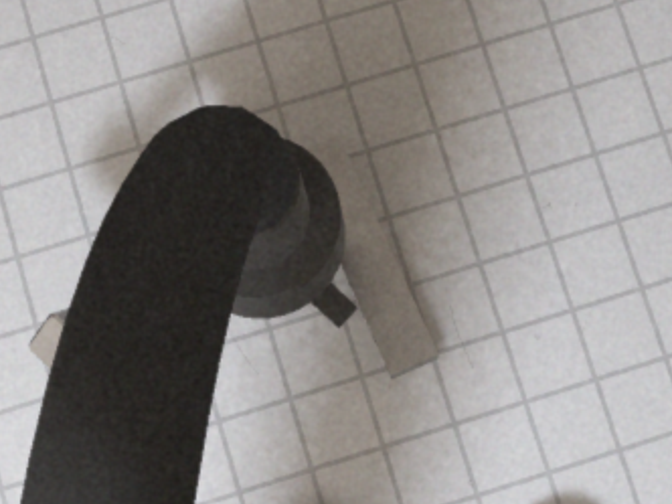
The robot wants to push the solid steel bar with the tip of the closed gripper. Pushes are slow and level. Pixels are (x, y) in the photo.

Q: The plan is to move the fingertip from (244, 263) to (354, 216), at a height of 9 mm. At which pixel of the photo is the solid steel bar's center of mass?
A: (365, 256)

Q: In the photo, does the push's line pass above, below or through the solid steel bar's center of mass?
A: Above it

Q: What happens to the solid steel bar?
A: It slides, and turns clockwise by about 25° (seen from above).
